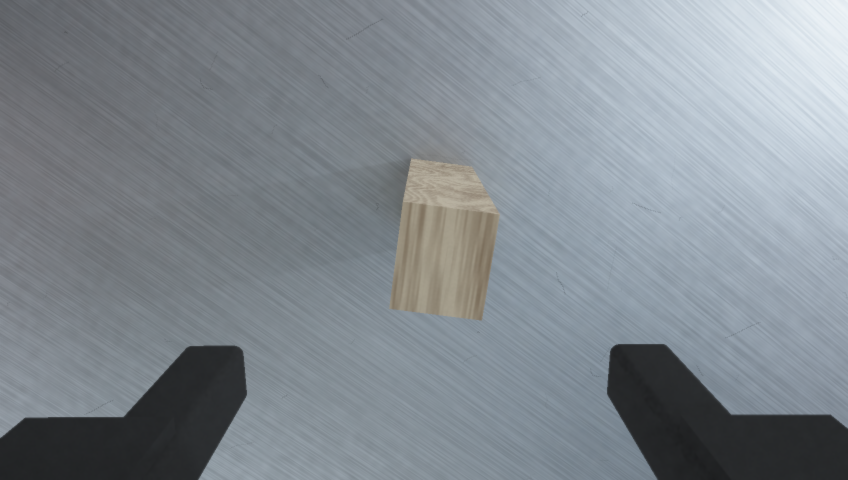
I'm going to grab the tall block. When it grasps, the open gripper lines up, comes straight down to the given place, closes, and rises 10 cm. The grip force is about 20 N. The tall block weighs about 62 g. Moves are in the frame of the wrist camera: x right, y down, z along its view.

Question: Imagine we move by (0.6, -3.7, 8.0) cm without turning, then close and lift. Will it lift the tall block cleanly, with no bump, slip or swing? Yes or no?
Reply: Yes
